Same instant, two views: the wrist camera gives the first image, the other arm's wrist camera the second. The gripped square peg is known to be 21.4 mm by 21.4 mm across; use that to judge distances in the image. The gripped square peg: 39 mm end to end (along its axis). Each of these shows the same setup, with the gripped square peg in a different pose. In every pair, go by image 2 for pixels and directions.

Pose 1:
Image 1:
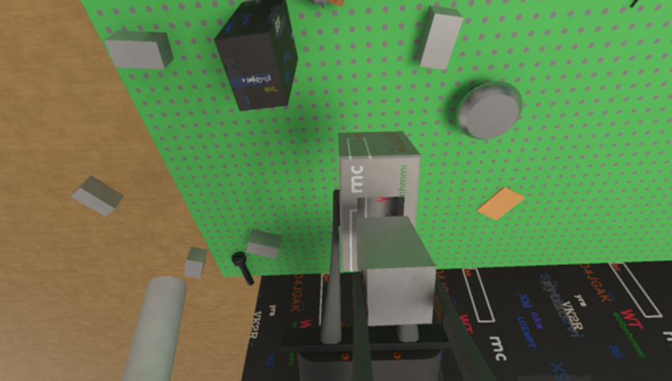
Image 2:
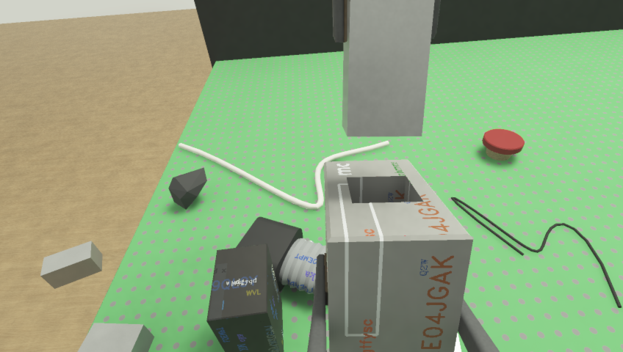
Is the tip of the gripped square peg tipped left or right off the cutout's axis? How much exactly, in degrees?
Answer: left, 1 degree
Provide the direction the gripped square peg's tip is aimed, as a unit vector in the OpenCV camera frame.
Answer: [0.01, 0.96, 0.30]
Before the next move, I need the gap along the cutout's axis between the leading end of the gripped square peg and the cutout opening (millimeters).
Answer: 20 mm

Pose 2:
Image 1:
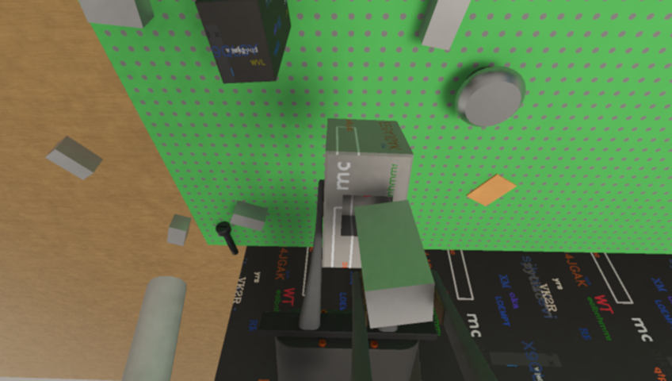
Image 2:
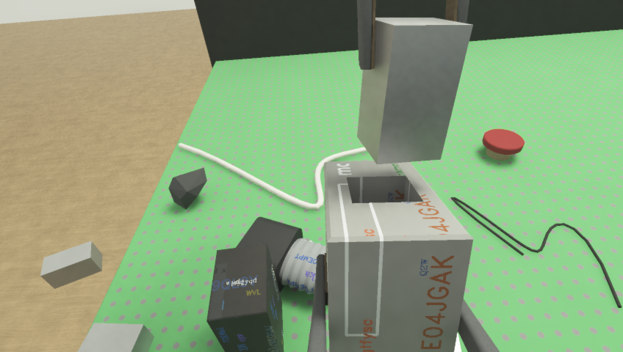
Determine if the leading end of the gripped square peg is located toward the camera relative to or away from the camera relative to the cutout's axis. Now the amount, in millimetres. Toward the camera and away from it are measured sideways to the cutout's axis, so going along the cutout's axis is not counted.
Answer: away, 7 mm
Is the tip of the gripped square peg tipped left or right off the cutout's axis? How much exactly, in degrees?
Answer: left, 5 degrees
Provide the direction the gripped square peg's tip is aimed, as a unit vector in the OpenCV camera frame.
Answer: [-0.01, 0.86, 0.51]
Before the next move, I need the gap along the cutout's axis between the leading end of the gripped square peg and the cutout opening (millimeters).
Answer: 13 mm

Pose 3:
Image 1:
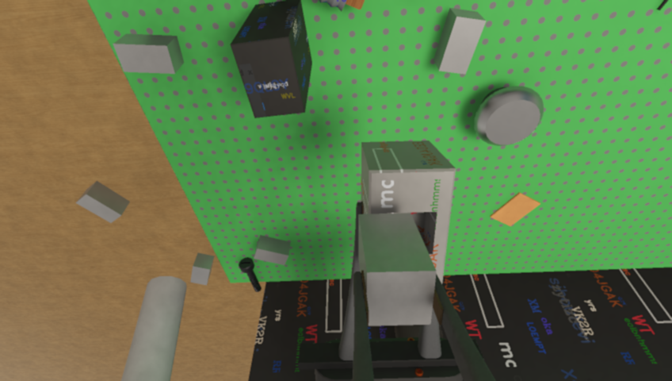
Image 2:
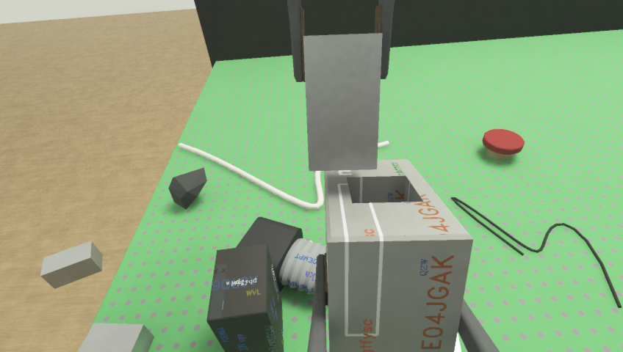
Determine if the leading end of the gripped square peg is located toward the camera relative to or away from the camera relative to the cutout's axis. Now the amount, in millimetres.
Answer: away, 3 mm
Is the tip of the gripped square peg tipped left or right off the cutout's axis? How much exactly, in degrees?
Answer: 0 degrees
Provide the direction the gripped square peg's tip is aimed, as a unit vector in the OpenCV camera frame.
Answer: [0.03, 0.93, 0.36]
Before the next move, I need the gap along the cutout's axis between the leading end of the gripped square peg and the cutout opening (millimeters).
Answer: 9 mm

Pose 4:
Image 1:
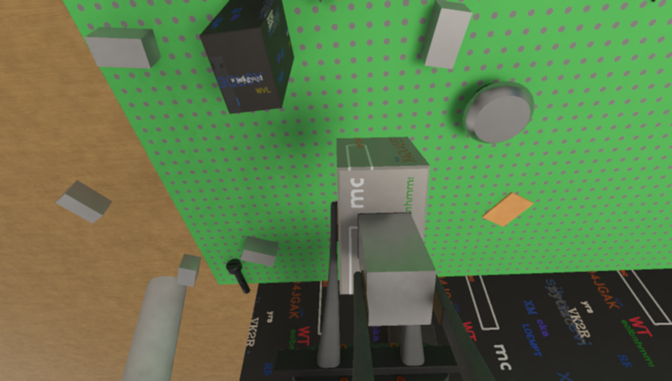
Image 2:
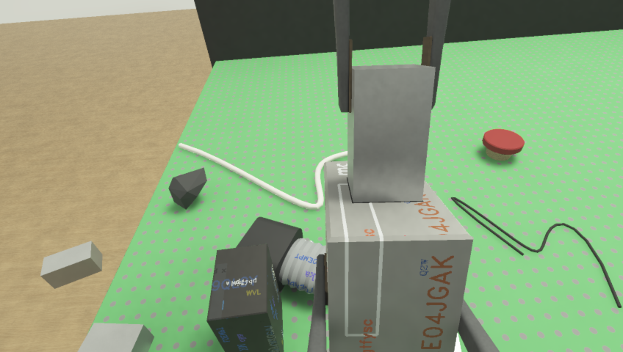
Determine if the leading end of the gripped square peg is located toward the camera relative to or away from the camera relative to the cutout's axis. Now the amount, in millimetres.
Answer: 0 mm
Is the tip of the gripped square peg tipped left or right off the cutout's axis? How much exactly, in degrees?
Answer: 0 degrees
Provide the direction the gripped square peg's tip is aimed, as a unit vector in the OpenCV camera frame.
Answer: [0.03, 0.93, 0.36]
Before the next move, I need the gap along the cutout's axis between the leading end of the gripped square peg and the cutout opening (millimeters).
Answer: 0 mm

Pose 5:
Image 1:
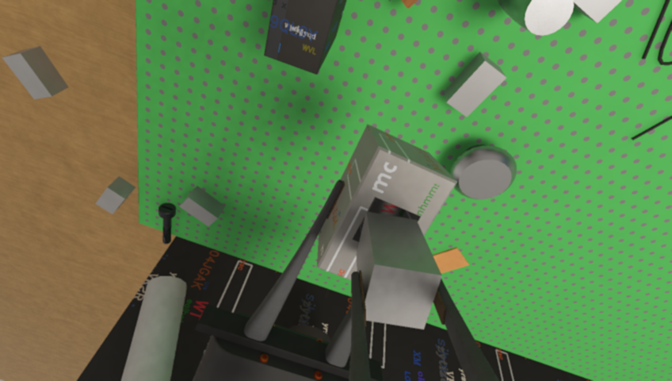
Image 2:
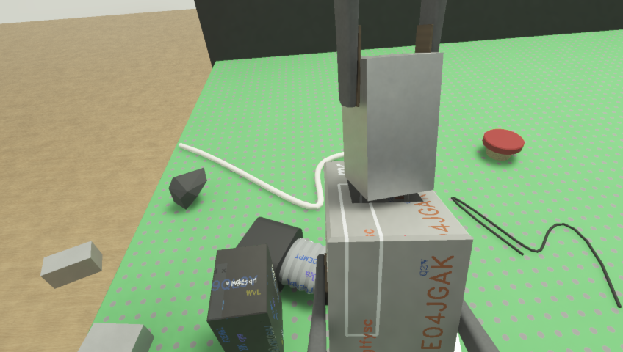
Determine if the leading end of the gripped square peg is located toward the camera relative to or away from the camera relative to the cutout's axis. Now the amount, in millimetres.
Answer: toward, 3 mm
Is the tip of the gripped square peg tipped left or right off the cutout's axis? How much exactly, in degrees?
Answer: right, 2 degrees
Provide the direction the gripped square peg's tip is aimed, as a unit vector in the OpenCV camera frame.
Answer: [0.07, 0.93, 0.36]
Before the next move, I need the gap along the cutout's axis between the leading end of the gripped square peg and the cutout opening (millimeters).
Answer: 3 mm
